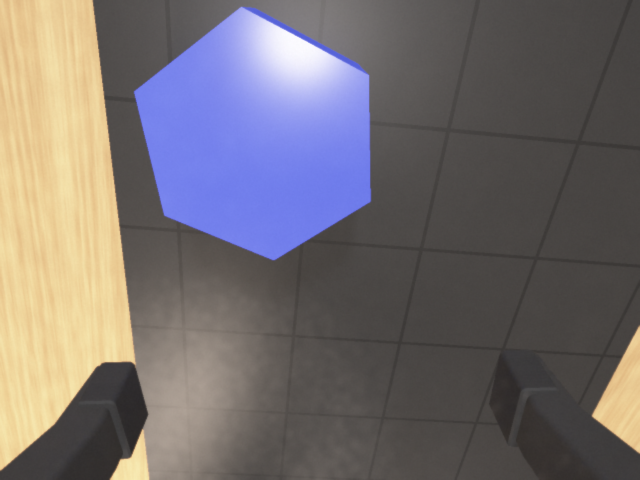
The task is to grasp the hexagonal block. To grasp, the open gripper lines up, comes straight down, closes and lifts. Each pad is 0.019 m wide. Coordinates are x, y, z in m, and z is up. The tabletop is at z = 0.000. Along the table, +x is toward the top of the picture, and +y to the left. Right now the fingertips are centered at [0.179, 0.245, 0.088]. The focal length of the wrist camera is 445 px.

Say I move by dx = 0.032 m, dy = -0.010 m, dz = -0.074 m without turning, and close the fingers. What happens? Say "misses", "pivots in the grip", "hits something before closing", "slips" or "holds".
hits something before closing
